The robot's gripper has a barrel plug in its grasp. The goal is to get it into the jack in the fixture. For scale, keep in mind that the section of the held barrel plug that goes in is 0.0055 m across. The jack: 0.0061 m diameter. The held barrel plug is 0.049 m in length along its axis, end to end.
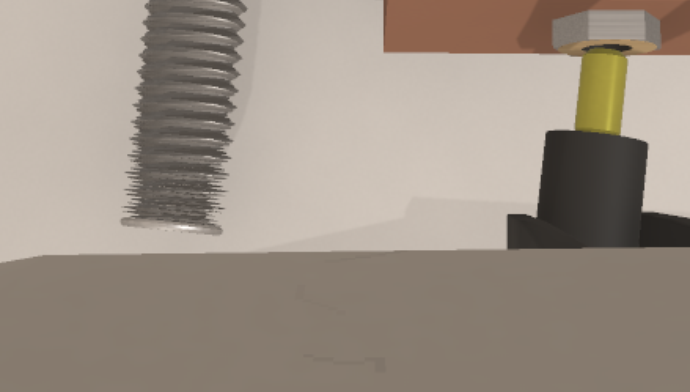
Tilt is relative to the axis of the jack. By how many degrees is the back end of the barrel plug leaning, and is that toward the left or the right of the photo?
7°, toward the left.

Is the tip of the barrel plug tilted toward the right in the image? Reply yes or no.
yes
